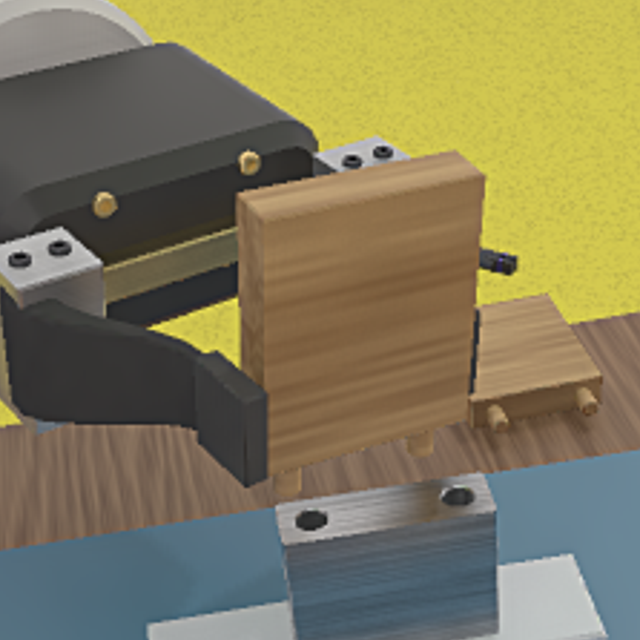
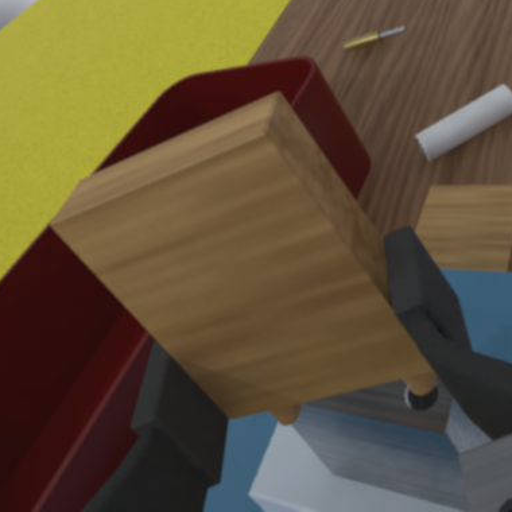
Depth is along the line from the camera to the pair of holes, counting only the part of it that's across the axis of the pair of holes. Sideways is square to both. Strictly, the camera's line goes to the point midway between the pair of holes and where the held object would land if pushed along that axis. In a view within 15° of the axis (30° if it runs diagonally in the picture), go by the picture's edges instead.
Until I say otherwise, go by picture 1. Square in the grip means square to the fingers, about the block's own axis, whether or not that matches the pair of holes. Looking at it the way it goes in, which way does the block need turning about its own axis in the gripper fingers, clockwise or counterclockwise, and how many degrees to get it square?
9° counterclockwise
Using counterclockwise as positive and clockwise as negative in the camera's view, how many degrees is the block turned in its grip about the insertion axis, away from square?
-9°
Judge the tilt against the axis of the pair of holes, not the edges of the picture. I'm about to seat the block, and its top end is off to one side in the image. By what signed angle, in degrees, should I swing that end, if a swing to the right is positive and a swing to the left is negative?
-6°
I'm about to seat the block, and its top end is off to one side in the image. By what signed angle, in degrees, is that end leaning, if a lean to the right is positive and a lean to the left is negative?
6°
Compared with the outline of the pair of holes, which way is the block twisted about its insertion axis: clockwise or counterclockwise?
It's twisted counterclockwise.
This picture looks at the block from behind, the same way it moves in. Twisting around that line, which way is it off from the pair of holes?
Counterclockwise.
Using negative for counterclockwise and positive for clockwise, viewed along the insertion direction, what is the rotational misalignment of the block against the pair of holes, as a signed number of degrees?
-18°
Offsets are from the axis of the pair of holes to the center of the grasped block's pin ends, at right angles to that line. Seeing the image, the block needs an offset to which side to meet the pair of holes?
The right
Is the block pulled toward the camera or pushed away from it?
pushed
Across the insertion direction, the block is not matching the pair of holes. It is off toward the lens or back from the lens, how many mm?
Back from the lens, 5.3 mm.
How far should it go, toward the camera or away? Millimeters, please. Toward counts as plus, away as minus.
+5.3 mm
